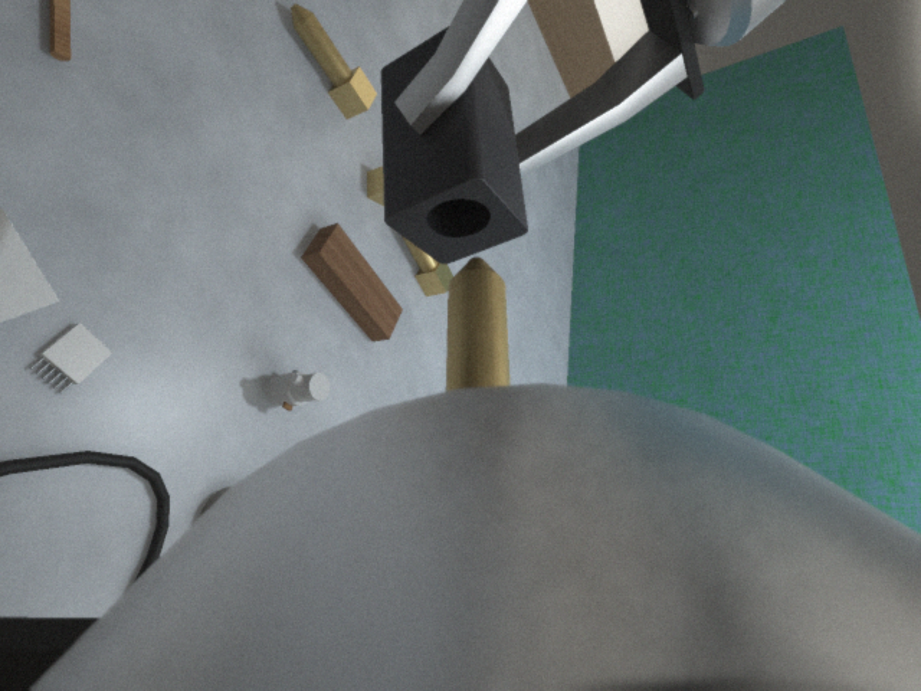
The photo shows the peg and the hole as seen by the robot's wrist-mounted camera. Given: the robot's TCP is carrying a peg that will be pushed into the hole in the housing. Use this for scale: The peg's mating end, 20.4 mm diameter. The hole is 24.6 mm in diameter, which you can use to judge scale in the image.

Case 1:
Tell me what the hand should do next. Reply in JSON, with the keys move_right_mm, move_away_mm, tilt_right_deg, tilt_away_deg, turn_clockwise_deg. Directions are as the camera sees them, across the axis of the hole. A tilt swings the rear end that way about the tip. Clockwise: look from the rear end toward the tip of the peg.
{"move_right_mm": -5.3, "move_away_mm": -0.1, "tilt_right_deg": 4, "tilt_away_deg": 11, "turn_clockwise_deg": 0}
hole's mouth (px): [458, 219]
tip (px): [476, 261]
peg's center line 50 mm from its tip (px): [477, 381]
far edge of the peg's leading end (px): [476, 266]
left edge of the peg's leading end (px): [469, 262]
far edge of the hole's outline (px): [460, 237]
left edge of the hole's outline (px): [426, 222]
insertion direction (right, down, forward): [-0.07, -0.93, 0.36]
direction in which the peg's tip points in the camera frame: [0.01, -0.85, 0.52]
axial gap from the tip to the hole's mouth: 19.1 mm
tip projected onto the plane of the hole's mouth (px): [472, 218]
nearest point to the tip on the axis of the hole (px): [462, 262]
